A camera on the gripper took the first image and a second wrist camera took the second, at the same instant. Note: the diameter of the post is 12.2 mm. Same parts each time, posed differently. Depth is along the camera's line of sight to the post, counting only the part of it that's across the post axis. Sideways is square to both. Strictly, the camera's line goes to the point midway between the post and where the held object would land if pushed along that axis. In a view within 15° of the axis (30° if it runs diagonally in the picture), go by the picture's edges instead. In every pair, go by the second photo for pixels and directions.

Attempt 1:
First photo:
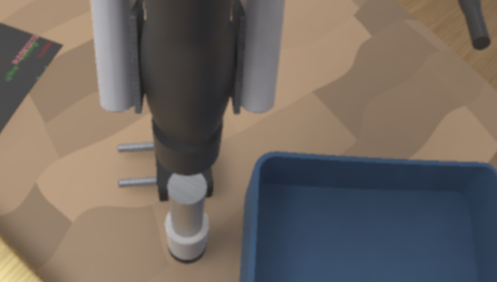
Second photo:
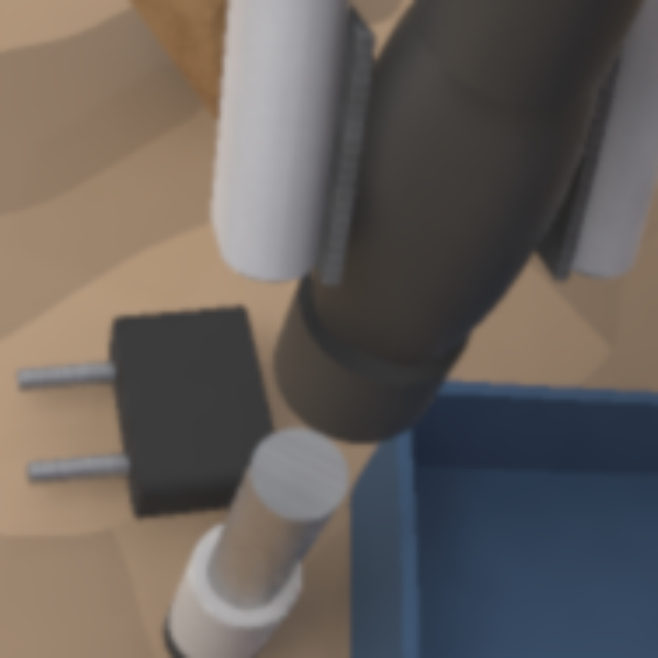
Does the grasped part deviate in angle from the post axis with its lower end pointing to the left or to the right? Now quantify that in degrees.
0°
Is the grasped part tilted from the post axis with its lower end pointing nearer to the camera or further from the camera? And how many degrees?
0°
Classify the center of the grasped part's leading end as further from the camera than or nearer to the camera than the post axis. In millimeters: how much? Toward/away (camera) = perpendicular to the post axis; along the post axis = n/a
0 mm
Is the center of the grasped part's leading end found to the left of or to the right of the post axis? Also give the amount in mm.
0 mm
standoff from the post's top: 27 mm

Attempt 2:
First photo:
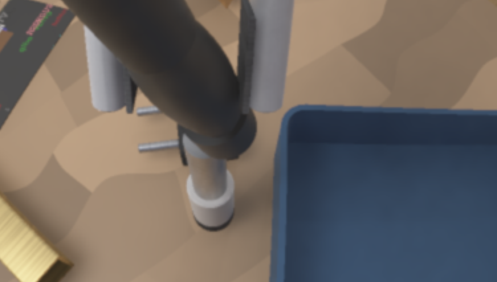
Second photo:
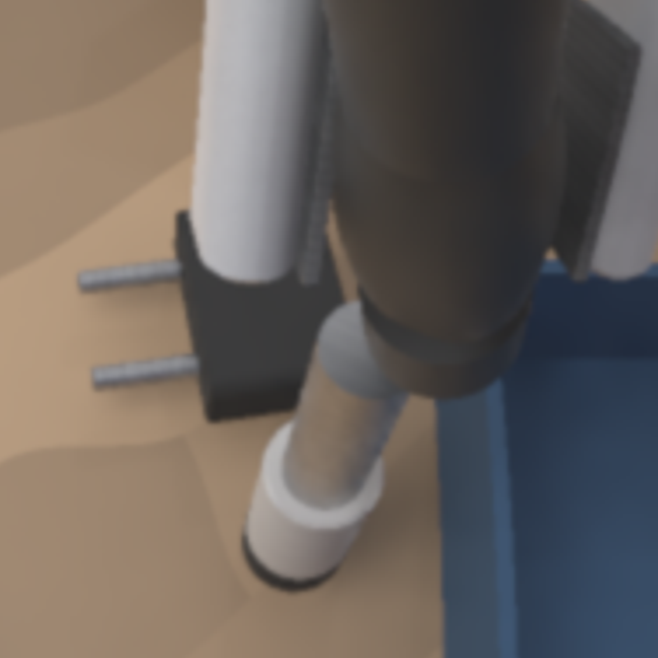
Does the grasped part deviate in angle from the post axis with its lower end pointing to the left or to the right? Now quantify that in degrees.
right, 8°
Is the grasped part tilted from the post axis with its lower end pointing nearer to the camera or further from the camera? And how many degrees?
further, 13°
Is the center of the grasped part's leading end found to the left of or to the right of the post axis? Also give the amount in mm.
right, 6 mm
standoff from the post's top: 9 mm

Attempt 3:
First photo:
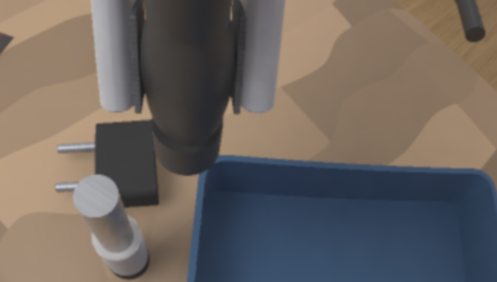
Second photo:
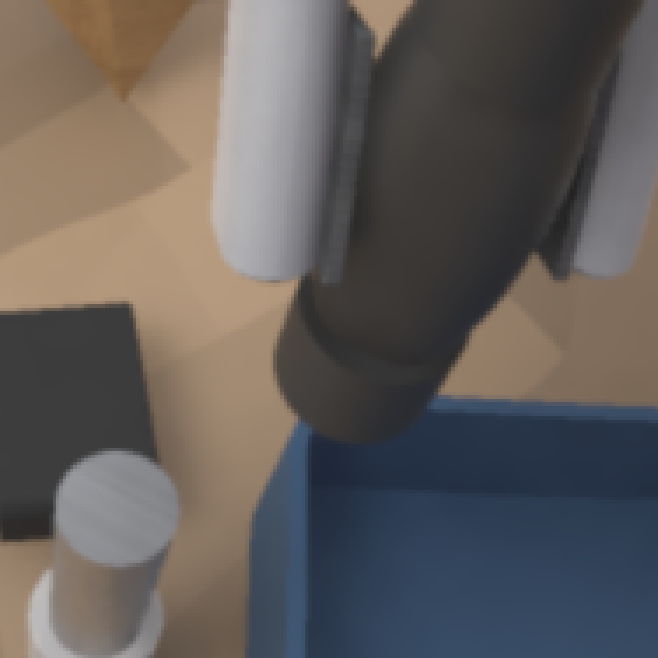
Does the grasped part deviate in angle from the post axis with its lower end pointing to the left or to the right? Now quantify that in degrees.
0°
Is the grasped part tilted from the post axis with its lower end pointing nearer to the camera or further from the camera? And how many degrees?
0°
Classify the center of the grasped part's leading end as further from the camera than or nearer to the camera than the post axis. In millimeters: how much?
further, 21 mm
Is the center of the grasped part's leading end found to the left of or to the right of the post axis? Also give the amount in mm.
right, 17 mm
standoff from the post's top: 6 mm

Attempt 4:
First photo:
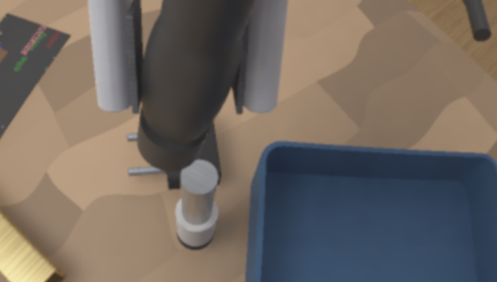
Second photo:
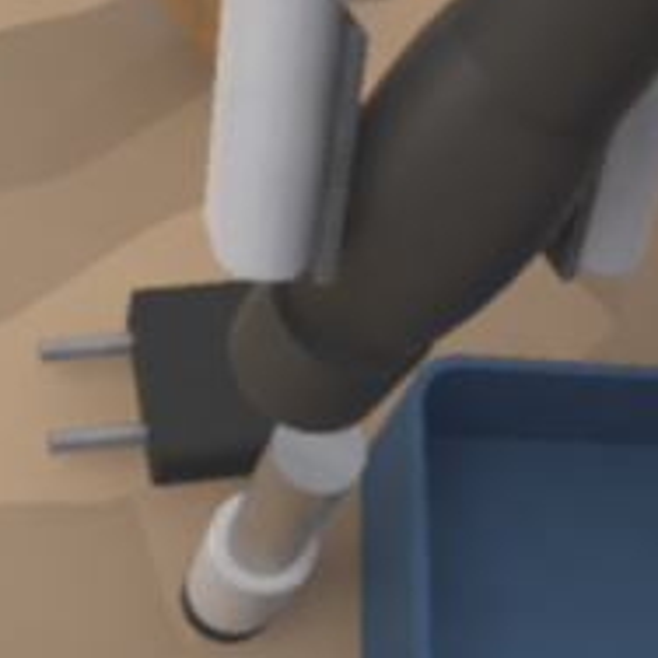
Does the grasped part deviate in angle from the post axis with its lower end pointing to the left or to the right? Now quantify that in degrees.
left, 8°
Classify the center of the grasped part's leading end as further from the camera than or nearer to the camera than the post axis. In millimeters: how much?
nearer, 7 mm
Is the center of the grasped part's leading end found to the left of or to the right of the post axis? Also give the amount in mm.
left, 6 mm
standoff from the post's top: 31 mm

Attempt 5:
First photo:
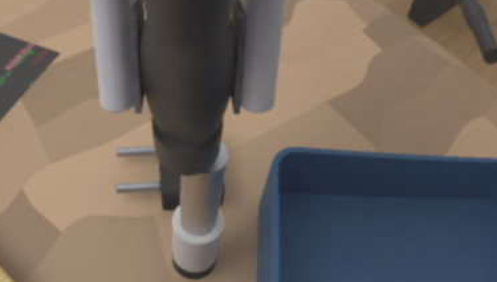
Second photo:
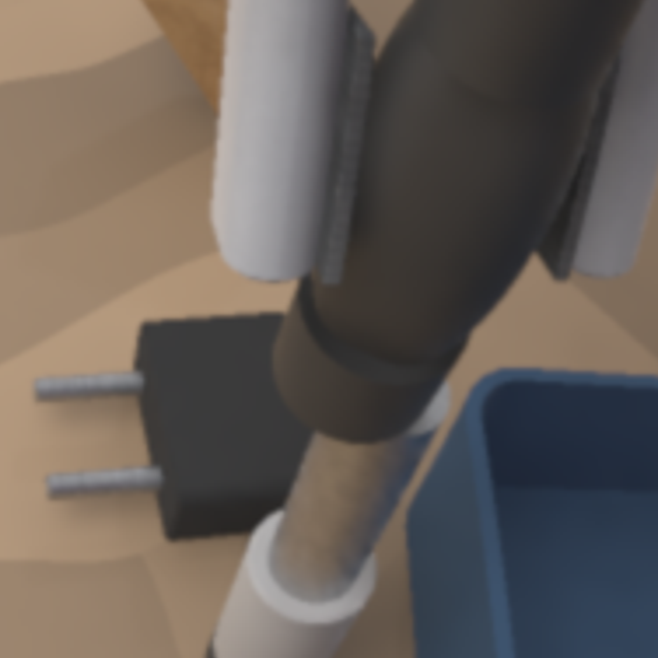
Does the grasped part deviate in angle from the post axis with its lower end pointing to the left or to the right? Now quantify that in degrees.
left, 3°
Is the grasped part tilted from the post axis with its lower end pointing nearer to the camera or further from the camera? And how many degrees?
further, 8°
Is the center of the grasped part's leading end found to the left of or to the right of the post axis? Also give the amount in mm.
left, 5 mm
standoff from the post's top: 2 mm

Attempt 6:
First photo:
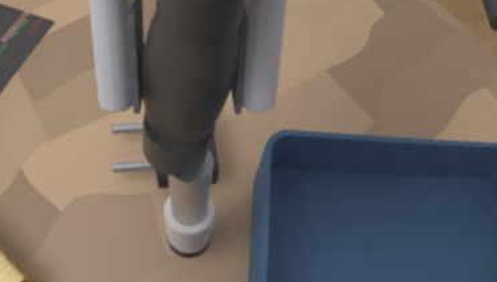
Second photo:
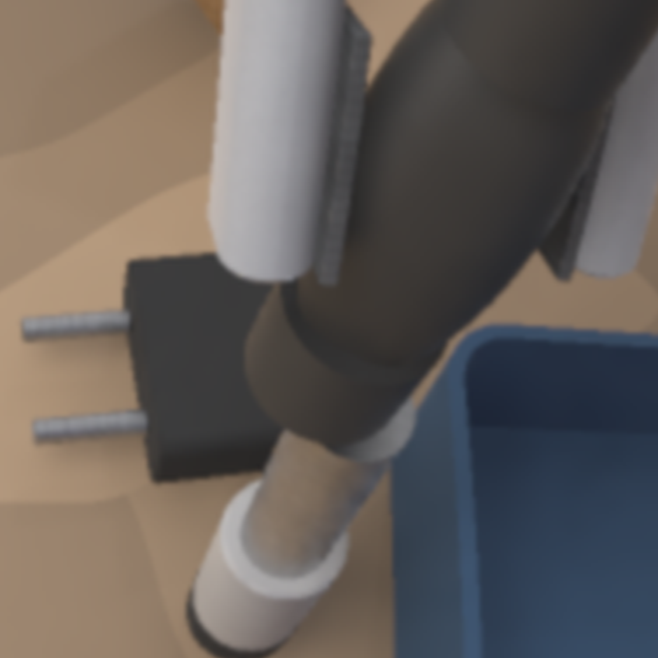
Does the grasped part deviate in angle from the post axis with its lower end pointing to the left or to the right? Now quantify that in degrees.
left, 5°
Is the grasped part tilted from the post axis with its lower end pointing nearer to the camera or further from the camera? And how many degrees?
nearer, 3°
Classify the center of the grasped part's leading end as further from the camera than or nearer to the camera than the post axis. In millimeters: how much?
0 mm
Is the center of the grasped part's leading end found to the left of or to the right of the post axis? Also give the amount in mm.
left, 5 mm
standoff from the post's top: 3 mm
